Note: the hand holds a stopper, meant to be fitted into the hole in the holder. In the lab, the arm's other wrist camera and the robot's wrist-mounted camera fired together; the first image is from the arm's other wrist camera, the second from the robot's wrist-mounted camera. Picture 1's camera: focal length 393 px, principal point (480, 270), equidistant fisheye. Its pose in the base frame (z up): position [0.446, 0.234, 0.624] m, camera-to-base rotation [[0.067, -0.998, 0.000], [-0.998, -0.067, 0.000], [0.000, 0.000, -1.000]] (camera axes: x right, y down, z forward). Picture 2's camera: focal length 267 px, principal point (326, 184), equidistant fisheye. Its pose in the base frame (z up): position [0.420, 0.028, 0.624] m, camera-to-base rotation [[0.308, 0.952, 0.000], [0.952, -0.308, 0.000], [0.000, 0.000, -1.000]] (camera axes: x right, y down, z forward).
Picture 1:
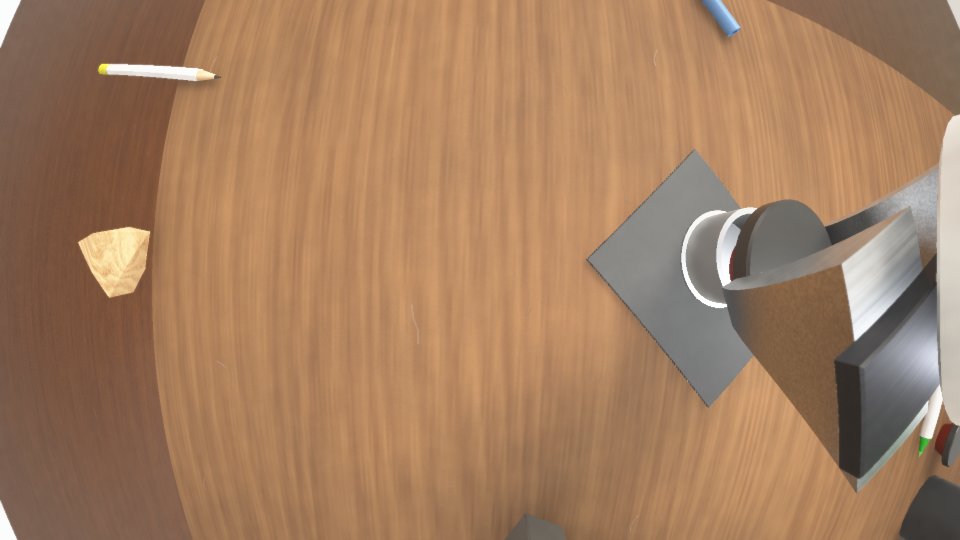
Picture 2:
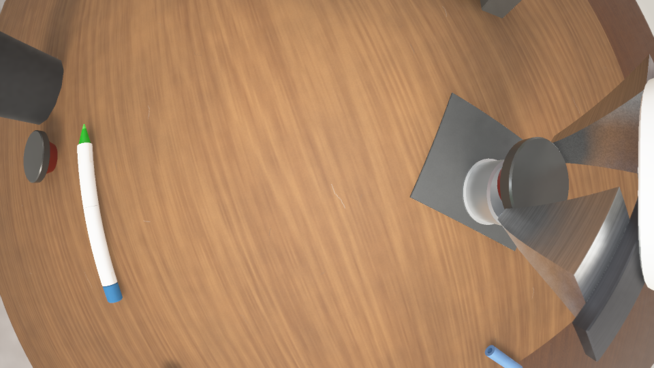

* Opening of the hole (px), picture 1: (754, 257)
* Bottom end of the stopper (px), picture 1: (754, 269)
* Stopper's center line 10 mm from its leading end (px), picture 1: (771, 269)
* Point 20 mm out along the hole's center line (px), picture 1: (787, 255)
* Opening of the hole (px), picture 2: (512, 192)
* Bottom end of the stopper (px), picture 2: (514, 184)
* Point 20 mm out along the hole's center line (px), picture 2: (535, 193)
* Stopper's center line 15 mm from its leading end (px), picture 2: (531, 184)
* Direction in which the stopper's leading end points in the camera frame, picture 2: [0.00, 0.00, 1.00]
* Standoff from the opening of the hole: 2.0 mm
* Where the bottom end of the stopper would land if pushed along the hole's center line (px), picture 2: (512, 184)
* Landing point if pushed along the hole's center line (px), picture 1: (751, 269)
